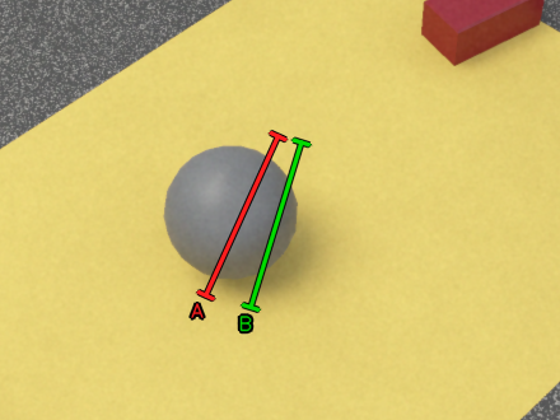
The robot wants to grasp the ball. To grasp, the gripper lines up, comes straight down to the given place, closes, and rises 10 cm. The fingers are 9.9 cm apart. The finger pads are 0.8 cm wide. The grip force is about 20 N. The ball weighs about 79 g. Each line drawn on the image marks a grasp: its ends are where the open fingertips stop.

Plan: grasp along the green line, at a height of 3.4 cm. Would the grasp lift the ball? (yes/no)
no
